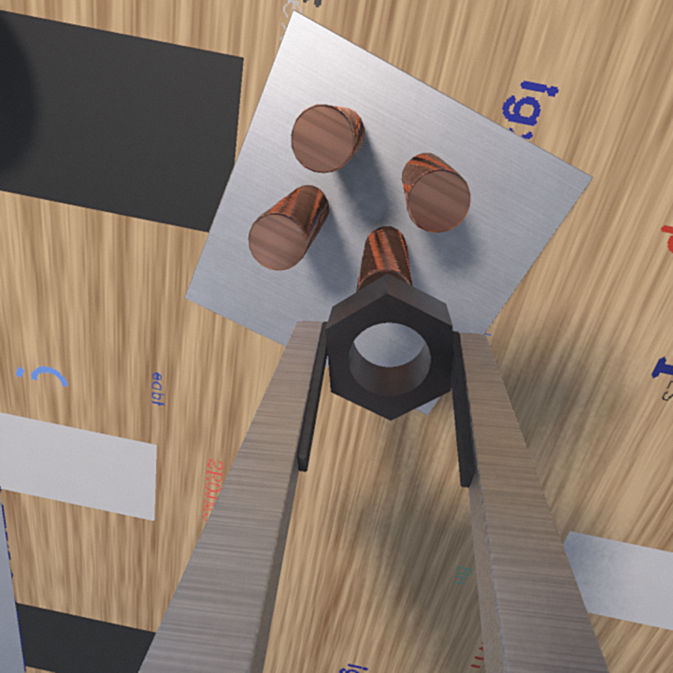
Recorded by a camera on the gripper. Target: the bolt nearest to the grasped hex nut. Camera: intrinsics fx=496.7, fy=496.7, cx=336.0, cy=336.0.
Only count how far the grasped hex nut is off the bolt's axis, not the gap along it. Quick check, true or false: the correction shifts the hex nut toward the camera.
True
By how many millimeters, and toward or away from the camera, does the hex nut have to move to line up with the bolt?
2.0 mm toward the camera.
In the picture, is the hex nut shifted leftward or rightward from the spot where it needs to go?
It's shifted rightward.
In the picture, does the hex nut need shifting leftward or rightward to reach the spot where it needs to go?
It needs shifting leftward.
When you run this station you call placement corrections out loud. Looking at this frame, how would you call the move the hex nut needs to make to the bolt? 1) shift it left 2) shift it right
1
